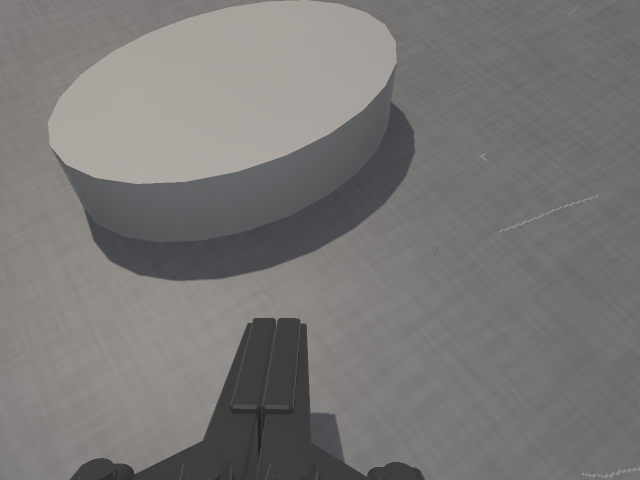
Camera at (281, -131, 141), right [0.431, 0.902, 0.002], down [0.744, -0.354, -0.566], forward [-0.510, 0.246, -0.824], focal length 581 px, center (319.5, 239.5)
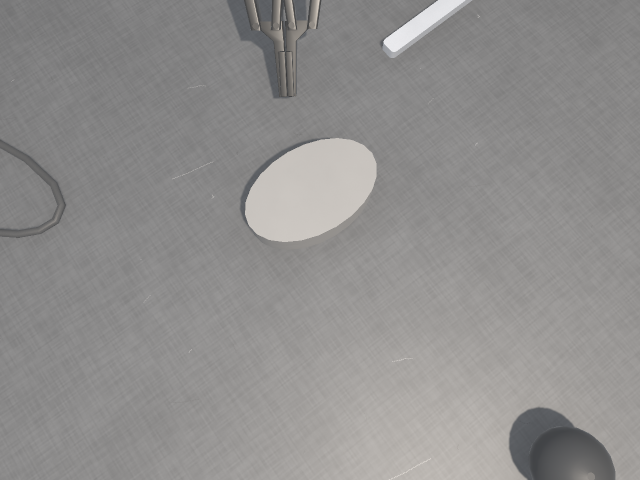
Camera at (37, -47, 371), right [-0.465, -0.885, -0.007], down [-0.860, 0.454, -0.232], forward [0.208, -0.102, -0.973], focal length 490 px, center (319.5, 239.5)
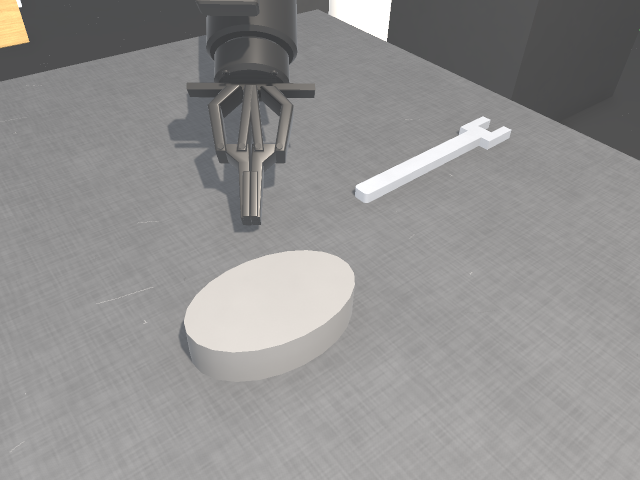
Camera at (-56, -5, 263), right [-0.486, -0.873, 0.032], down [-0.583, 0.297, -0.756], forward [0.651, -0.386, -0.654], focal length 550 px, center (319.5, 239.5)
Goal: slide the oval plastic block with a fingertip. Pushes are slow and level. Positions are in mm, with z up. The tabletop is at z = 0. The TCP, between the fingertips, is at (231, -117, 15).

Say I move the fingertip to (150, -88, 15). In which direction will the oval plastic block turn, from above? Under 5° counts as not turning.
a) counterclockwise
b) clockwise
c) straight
a

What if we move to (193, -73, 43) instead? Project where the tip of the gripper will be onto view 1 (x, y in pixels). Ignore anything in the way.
(377, 112)
